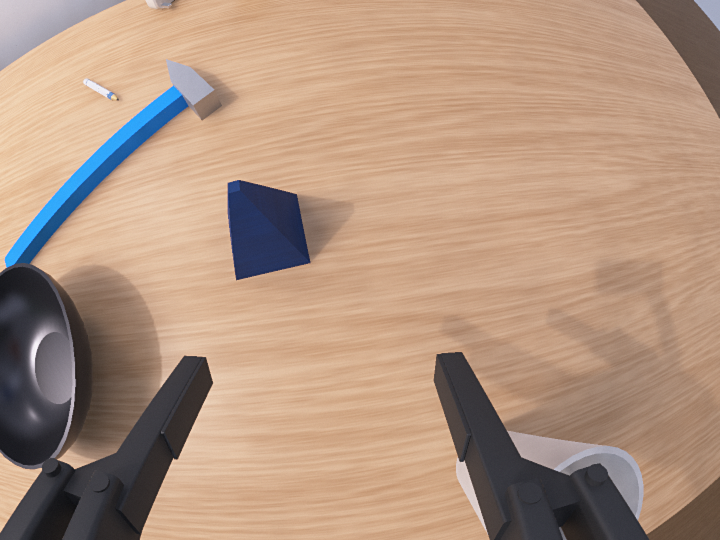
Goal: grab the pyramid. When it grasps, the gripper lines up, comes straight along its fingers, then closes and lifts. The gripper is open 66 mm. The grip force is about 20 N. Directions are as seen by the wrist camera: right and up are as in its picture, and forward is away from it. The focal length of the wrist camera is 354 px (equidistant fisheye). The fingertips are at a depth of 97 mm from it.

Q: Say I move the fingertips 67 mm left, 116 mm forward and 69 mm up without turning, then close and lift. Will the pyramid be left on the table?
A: No

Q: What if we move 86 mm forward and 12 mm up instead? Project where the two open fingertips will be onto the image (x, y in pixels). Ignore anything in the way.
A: [275, 303] and [401, 300]

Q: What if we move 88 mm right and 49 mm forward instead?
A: [462, 339] and [585, 327]
